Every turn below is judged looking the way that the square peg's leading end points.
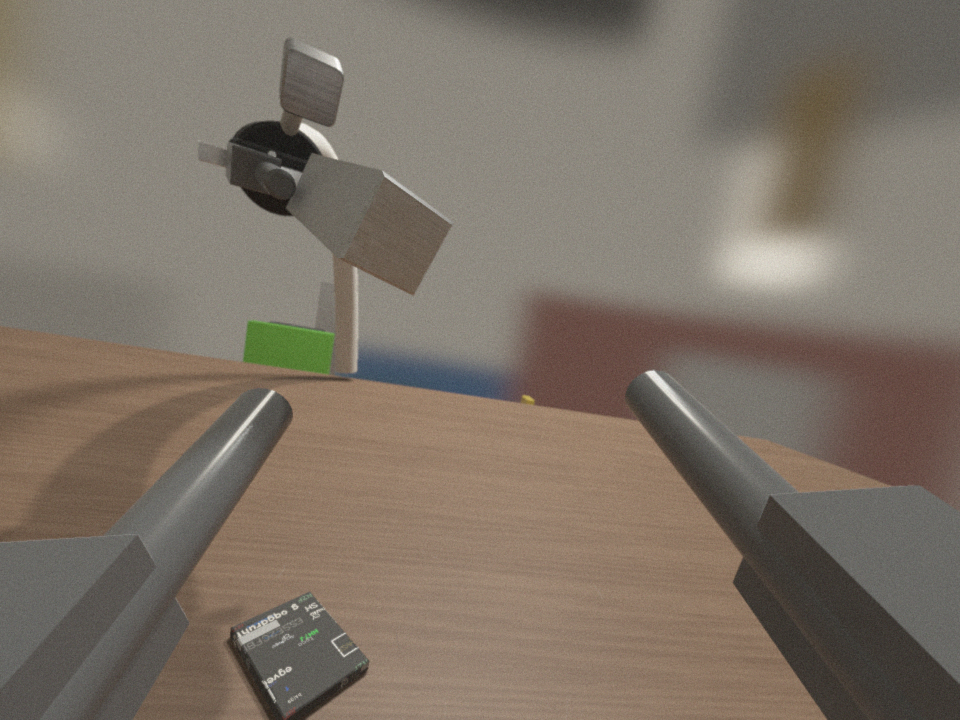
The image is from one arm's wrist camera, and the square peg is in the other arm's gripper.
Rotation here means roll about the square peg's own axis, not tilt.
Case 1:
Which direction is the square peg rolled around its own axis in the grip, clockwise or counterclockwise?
counterclockwise
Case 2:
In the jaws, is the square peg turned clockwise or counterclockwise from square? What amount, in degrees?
17 degrees counterclockwise
